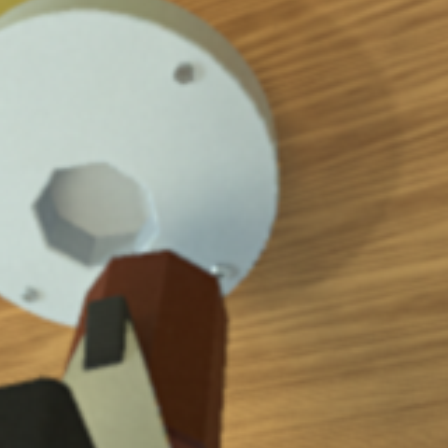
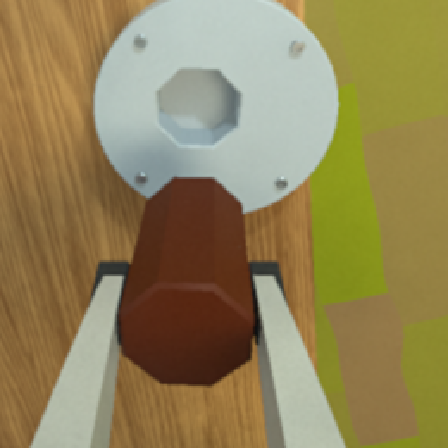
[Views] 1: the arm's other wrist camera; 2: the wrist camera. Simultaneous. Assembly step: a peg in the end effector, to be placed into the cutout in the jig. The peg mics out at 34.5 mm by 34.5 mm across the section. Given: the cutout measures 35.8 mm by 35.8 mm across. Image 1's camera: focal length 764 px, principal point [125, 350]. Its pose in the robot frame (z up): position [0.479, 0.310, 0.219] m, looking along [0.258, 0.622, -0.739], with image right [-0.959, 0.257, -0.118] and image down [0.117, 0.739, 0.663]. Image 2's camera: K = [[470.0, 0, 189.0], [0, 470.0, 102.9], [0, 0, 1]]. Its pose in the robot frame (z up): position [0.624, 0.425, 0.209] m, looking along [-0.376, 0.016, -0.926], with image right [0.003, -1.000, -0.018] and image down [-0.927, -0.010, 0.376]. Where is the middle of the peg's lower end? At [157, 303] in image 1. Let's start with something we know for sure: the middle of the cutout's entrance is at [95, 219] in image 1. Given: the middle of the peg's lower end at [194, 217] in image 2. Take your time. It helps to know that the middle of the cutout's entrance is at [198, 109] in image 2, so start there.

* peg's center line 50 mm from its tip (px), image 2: [186, 325]
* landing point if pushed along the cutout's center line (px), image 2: [195, 157]
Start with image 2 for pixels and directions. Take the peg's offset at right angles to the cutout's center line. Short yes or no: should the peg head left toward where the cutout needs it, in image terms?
No
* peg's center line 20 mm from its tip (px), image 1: [148, 358]
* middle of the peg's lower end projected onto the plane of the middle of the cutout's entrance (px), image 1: [170, 210]
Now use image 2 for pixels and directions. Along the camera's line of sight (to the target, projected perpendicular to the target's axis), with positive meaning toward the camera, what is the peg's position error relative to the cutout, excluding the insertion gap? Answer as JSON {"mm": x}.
{"mm": -23.6}
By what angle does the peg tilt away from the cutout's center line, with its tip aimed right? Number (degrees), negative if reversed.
1.7
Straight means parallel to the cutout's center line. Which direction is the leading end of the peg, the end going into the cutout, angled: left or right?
right
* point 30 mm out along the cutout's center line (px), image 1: [79, 277]
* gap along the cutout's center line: 45.6 mm
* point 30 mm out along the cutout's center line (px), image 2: [198, 140]
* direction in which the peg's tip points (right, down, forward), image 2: [0.05, -0.35, 0.94]
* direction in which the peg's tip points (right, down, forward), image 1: [0.14, -0.69, 0.71]
